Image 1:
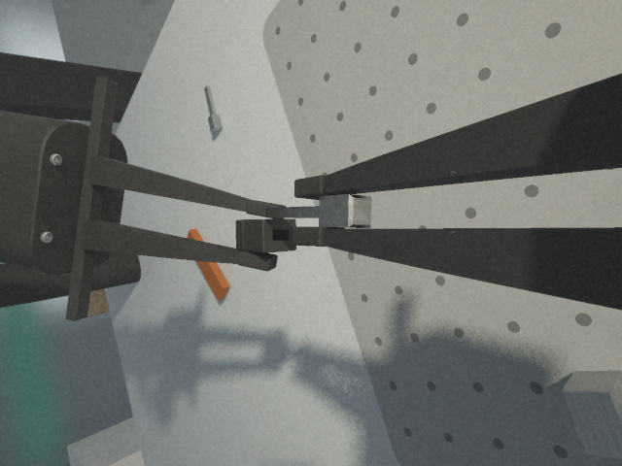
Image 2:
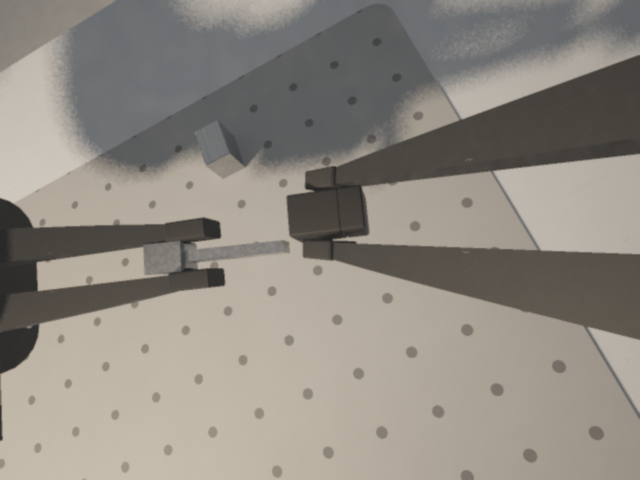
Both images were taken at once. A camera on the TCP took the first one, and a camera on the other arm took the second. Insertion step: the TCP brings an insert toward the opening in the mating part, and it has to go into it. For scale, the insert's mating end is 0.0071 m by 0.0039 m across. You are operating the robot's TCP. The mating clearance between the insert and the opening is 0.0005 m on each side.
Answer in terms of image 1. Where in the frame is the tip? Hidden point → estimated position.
(273, 213)

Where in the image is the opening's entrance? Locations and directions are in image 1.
(280, 235)

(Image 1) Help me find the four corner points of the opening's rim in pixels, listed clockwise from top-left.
(272, 229), (288, 229), (288, 240), (272, 241)

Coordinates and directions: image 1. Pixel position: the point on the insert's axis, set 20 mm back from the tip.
(303, 212)

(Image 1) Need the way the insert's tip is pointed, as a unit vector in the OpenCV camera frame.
[-0.63, -0.03, 0.78]

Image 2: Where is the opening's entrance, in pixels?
(294, 220)

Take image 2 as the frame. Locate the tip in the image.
(286, 246)

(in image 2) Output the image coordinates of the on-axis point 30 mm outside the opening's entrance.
(211, 231)

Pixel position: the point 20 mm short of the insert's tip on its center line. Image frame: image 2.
(228, 252)

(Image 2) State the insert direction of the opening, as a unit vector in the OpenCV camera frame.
[0.98, -0.12, -0.19]

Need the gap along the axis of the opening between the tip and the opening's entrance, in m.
0.0020

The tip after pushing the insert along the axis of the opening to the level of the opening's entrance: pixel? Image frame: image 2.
(292, 246)

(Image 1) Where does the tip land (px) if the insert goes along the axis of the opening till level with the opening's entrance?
(270, 213)

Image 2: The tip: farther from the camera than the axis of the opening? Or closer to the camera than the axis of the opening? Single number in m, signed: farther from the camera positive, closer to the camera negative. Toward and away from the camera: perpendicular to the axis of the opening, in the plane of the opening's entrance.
-0.0063

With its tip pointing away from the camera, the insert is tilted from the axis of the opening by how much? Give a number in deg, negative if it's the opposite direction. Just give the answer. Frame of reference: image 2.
-0.1

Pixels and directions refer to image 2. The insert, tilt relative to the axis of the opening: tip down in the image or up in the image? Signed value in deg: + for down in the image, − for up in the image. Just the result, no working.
0.9

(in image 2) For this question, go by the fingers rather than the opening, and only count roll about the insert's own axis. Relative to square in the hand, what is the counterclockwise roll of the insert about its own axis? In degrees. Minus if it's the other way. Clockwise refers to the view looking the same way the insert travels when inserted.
1.0

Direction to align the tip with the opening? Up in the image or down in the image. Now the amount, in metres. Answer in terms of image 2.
0.0083 m up

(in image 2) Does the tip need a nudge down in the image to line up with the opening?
no

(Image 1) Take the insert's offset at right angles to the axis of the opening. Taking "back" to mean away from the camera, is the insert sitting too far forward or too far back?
too far forward

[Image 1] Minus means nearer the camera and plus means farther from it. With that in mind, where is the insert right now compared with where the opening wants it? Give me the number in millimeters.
-4.9 mm

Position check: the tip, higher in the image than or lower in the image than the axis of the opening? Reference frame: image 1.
higher

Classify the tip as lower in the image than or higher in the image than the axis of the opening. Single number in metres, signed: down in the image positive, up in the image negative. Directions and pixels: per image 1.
-0.0092
